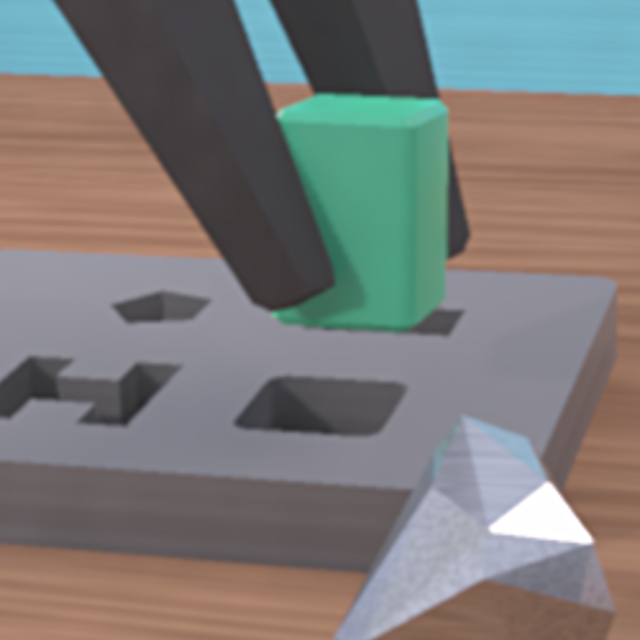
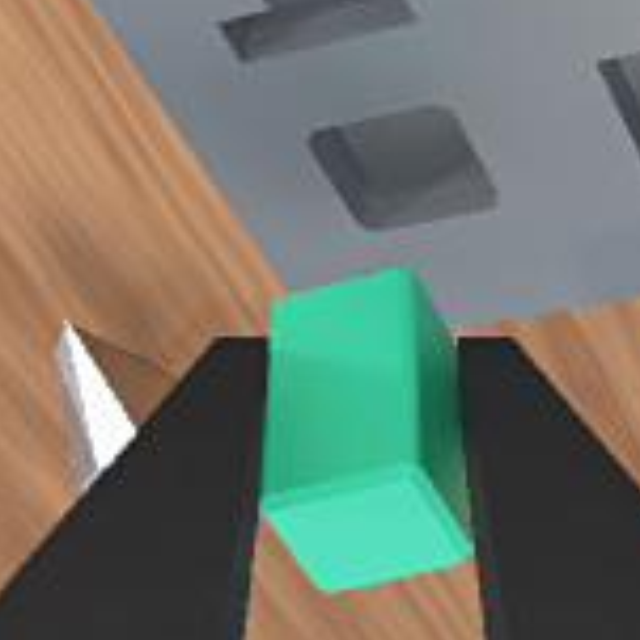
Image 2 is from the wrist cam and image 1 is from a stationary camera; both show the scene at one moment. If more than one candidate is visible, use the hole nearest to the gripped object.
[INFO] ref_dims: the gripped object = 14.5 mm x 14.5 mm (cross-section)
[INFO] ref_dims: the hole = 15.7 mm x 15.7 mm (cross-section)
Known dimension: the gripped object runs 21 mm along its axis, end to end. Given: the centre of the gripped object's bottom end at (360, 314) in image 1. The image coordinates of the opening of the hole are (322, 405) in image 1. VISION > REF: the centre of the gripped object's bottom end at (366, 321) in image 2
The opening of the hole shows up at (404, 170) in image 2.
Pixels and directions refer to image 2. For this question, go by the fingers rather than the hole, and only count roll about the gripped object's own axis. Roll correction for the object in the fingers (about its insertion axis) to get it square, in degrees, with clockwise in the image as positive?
22°
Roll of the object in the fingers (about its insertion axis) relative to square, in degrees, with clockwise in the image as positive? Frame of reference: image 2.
-22°
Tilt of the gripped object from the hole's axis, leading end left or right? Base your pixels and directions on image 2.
left
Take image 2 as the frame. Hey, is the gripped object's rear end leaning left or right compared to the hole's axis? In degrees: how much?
6° right
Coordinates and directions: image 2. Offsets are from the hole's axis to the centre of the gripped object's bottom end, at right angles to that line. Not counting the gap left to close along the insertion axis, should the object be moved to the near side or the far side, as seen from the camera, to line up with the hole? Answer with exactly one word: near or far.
near
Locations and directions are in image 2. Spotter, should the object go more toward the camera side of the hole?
Yes
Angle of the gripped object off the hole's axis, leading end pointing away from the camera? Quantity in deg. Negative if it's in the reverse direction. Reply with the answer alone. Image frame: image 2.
2
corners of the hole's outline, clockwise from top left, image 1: (271, 374), (412, 382), (377, 438), (227, 428)
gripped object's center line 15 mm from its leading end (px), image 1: (361, 165)
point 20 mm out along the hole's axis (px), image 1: (314, 221)
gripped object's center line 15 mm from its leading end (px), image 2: (366, 470)
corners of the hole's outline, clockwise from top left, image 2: (300, 133), (447, 101), (506, 206), (363, 234)
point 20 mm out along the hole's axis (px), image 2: (384, 350)
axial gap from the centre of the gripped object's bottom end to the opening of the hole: 12.1 mm
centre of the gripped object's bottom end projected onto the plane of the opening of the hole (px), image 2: (378, 218)
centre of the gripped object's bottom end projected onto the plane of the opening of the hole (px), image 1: (364, 427)
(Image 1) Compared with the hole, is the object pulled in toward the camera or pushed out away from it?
Pulled in
